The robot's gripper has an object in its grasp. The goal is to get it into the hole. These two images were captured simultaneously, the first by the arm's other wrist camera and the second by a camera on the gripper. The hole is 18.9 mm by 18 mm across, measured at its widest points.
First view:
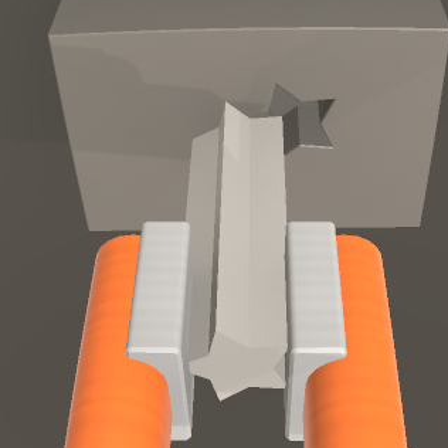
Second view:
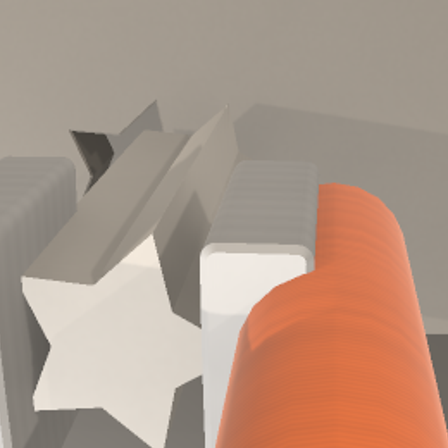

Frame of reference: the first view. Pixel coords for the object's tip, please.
(241, 139)

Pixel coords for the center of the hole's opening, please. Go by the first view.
(291, 124)

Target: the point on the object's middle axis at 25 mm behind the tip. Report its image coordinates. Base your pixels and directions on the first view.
(240, 232)

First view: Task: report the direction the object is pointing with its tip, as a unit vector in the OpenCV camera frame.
[0.00, -0.71, 0.70]

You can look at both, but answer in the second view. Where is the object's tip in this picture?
(204, 174)

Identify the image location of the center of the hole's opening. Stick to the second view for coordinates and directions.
(134, 175)

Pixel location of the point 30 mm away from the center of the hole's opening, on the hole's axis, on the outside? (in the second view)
(77, 249)

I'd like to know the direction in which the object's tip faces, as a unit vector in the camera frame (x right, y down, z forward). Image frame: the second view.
[-0.07, -0.34, 0.94]

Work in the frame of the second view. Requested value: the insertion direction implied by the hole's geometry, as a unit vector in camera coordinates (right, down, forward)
[-0.07, -0.34, 0.94]

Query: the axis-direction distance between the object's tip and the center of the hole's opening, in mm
3

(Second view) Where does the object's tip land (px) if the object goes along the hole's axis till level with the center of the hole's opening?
(207, 168)

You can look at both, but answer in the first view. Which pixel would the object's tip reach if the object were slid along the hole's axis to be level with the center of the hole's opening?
(241, 129)

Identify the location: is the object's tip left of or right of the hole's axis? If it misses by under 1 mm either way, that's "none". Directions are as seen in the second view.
Right

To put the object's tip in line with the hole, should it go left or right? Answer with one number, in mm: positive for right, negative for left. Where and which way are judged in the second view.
-10

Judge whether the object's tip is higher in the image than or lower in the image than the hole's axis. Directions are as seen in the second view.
Higher

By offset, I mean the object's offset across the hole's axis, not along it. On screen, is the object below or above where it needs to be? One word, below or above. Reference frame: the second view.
above
